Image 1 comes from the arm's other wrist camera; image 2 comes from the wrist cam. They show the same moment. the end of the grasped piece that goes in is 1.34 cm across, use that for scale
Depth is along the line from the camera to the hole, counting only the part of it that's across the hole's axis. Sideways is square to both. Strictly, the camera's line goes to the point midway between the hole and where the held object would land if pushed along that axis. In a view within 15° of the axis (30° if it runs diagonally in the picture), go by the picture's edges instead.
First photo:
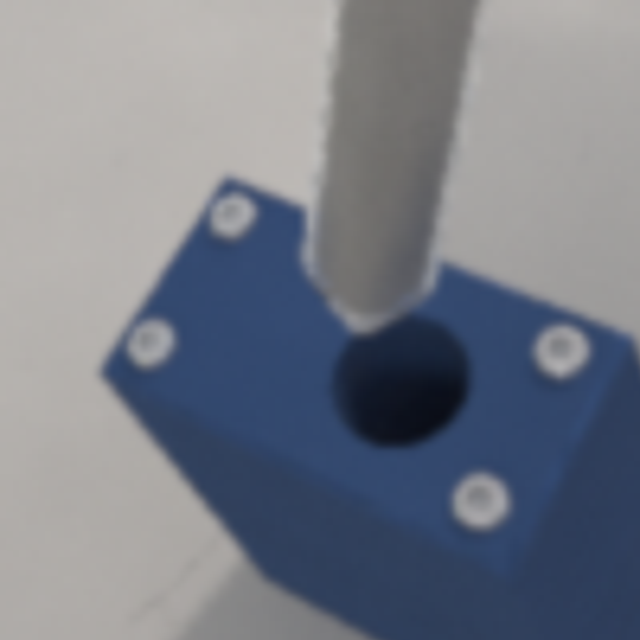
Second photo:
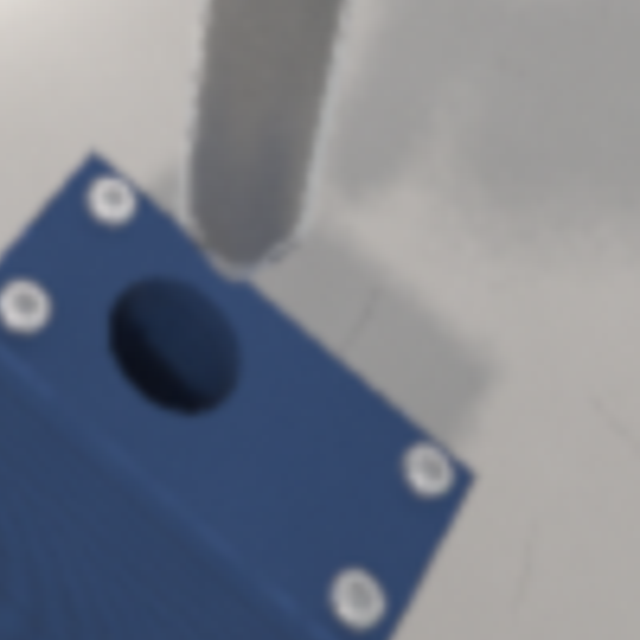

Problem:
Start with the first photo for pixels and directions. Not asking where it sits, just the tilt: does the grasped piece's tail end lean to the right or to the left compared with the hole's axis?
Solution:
Right
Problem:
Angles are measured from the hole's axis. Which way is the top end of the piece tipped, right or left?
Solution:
It's tipped right.
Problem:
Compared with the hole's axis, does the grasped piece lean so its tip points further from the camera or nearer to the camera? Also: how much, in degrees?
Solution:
Further, 9°
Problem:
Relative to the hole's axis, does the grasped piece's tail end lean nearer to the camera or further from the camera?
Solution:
Nearer
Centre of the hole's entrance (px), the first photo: (400, 380)
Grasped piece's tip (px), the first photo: (361, 319)
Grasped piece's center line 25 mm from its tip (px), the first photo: (381, 185)
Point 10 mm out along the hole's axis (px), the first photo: (374, 336)
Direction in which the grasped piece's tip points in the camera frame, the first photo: [0.01, 0.68, 0.73]
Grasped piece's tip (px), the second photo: (234, 267)
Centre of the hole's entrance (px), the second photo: (175, 344)
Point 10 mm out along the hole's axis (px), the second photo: (213, 303)
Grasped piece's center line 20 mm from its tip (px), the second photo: (250, 162)
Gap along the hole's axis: 15.9 mm
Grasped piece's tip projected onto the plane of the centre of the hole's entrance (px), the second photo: (172, 333)
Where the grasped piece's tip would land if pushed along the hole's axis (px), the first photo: (403, 389)
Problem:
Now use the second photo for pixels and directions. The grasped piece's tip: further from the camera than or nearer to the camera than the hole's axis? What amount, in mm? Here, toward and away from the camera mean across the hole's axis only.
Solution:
Further, 0.8 mm
